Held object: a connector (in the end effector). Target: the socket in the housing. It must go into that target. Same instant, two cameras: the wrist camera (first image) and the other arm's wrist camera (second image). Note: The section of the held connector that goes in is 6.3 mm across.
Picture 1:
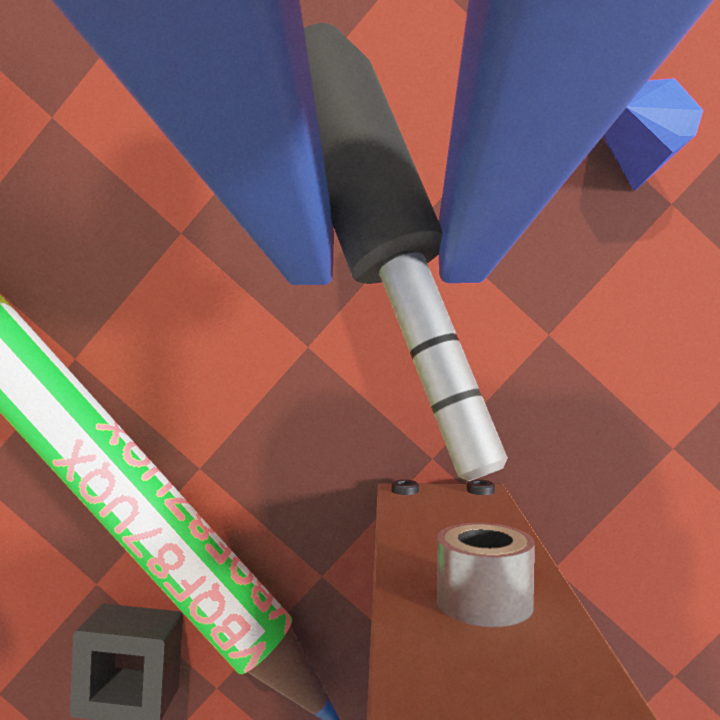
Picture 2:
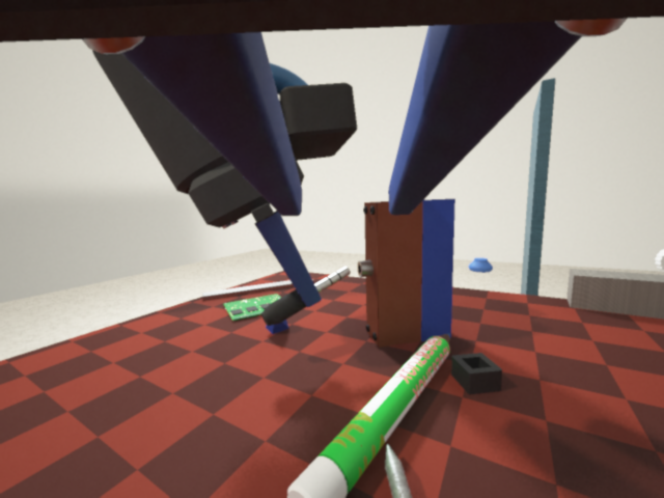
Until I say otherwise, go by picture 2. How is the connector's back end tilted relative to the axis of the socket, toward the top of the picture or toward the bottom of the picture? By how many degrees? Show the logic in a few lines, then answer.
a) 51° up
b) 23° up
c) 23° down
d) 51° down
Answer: Leading end at [348, 270]
50 mm back along its center line: [286, 306]
If it were straight, that would be at [275, 276]
The difference has a component of 30.1 px toward the bottom of the picture
At about 1.57 px/mm, that's 30.1 / 1.57 = 19.2 mm
Its back end leans asin(19.2 / 50) = 23° that way, so its leading end points toward the top of the picture
So: c
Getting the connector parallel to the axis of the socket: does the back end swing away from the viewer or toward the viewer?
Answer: Away
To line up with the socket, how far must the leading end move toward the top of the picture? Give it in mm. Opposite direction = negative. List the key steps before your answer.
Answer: Leading end at [348, 270], socket at [359, 269]
Gap along the axis ≈ 8.0 mm
Pushed straight in, it lands at [359, 269]
Its miss has a component of 0.1 px toward the bottom of the picture
Scale that way ≈ 1.43 px/mm
Offset = 0.1 / 1.43 = 0.1 mm
So: +0.1
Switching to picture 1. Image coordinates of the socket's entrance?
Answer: [485, 538]
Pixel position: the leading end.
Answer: [485, 474]
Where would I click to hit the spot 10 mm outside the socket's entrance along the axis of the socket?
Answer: [485, 458]
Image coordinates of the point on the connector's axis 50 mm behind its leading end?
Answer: [349, 134]
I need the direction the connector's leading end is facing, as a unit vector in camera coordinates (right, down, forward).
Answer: [0.33, 0.91, -0.24]
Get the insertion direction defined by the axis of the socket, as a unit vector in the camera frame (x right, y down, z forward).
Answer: [0.01, 1.00, 0.10]
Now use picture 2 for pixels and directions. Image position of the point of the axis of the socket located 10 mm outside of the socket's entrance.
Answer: [345, 270]
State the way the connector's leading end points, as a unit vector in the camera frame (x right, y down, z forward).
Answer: [0.79, -0.43, 0.45]
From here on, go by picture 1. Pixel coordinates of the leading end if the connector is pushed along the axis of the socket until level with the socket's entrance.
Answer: [485, 538]
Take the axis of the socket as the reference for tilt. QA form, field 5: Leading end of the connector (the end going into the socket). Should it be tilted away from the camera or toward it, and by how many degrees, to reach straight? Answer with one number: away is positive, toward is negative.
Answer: 16°
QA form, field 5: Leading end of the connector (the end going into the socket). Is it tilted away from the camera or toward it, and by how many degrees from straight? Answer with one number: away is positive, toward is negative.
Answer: -16°
